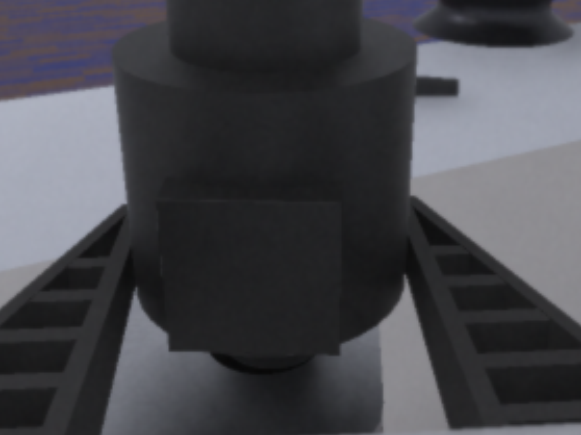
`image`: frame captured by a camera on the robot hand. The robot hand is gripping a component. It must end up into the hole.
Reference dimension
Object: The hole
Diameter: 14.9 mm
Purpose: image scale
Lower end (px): (273, 335)
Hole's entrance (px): (265, 335)
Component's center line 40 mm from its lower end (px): (265, 10)
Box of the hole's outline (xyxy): [205, 300, 324, 374]
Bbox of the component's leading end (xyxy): [222, 305, 324, 368]
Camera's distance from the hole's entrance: 9.9 cm
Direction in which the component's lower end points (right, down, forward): [0.00, 0.92, 0.39]
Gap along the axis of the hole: 2 mm
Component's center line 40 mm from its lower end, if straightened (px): (265, 10)

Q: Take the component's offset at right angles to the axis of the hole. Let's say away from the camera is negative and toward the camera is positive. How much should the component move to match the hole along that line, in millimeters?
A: -2 mm

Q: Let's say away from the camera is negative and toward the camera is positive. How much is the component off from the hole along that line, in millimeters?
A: +2 mm
